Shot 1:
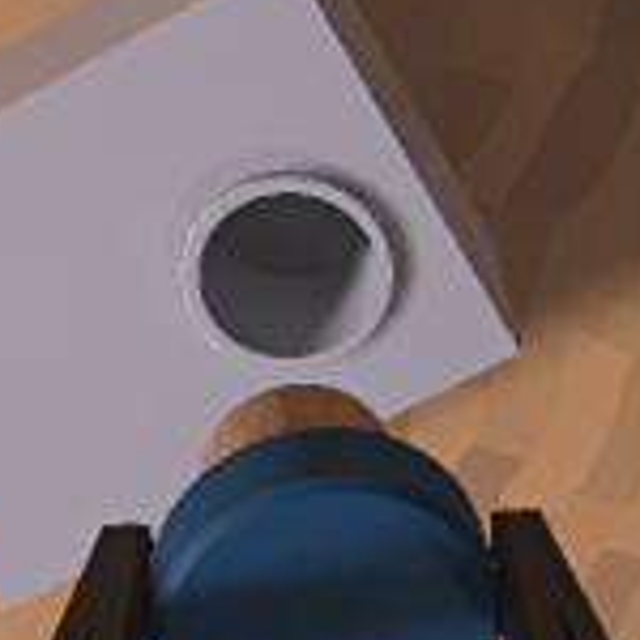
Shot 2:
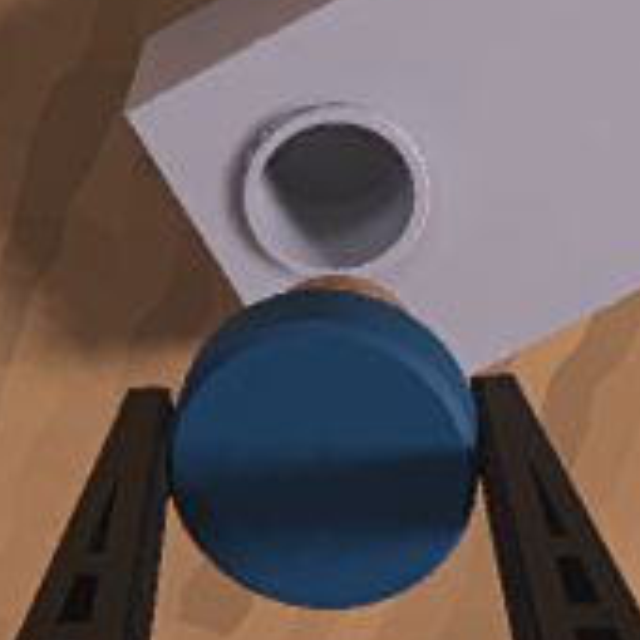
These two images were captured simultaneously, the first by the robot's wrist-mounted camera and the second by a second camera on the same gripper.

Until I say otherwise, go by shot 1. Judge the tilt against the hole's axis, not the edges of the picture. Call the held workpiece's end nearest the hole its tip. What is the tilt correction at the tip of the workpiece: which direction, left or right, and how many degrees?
Right, 6°
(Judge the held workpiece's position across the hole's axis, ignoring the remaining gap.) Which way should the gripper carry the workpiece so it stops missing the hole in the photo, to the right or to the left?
It should carry it to the left.
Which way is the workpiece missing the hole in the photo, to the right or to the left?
It's missing it to the right.
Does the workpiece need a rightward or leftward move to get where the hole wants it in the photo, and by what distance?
Leftward, 0.8 mm
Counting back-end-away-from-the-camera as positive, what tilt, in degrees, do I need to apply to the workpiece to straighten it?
-3 degrees
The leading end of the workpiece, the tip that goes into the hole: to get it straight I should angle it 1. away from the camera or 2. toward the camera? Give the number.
1
